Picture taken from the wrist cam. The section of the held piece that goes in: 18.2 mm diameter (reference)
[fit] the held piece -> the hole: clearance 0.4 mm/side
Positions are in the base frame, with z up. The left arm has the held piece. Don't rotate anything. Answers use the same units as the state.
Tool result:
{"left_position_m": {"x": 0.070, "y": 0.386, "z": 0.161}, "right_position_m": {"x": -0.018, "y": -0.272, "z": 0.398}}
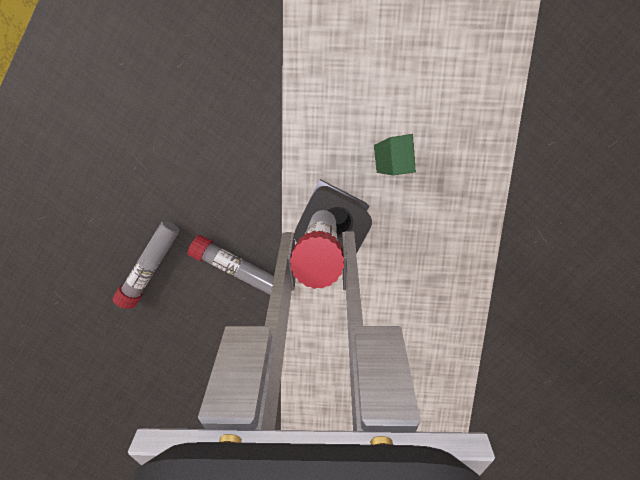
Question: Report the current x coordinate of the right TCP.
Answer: -0.018 m
